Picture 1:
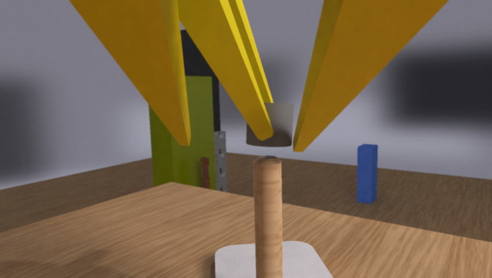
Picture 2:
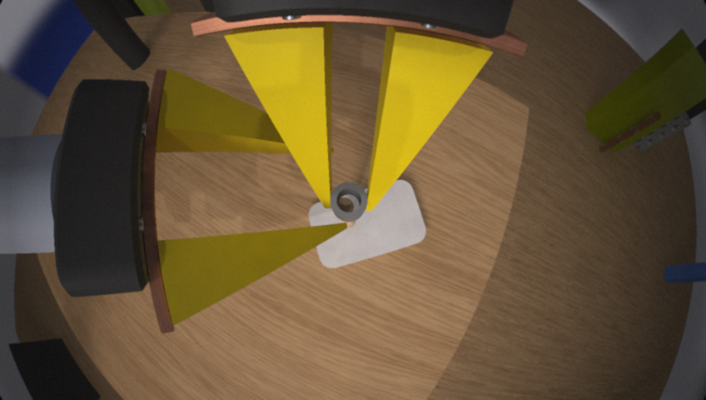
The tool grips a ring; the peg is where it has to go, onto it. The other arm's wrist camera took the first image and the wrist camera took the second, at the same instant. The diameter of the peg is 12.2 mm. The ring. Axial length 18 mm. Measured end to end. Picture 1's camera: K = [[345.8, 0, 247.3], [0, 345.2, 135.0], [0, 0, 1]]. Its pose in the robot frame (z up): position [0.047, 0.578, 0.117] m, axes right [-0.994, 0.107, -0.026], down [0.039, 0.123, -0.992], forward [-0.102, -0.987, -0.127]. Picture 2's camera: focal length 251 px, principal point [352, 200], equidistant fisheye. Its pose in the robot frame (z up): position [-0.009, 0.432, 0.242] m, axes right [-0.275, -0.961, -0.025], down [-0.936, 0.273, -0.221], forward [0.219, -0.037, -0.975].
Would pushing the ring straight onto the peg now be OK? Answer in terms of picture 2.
No. Swing the ring's back end 3° to the left and 3° toward the top of the picture, pivoting on its lower end. Move the ring 3 mm to the left. Then slide it straight on.
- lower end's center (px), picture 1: [268, 144]
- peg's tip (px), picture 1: [267, 157]
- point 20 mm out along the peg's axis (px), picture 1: [266, 111]
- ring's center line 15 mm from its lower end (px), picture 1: [270, 110]
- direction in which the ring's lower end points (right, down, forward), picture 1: [-0.04, 1.00, 0.09]
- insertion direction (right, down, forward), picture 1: [0.03, 0.99, 0.13]
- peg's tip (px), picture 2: [343, 206]
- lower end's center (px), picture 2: [348, 205]
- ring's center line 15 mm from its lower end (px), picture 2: [348, 201]
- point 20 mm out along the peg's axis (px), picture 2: [341, 198]
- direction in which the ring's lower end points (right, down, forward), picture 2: [-0.03, 0.17, 0.99]
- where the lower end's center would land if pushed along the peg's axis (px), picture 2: [348, 206]
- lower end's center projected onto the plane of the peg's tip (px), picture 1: [269, 155]
